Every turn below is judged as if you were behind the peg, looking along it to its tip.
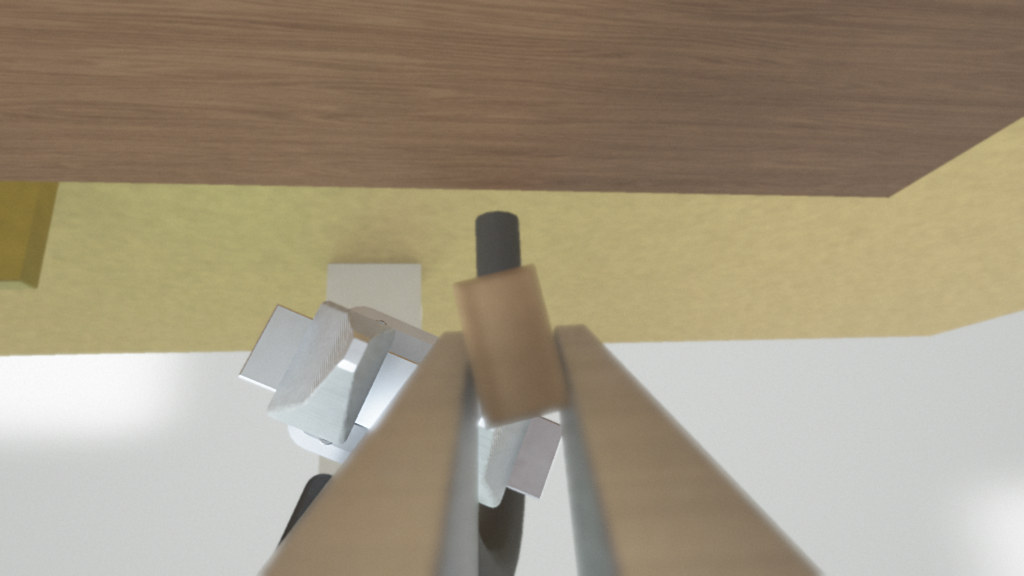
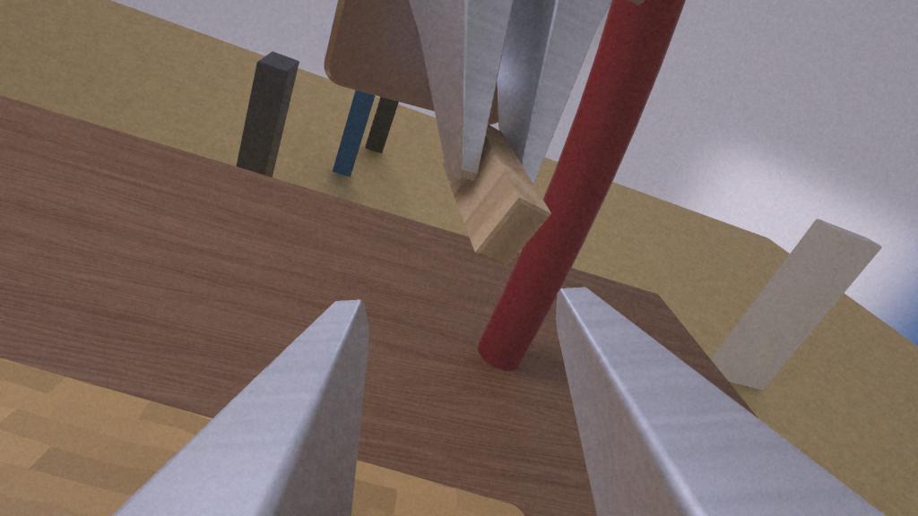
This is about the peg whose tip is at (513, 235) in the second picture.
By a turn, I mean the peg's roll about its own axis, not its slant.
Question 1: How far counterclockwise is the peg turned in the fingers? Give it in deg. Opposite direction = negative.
11

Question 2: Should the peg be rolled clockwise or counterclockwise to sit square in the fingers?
Clockwise
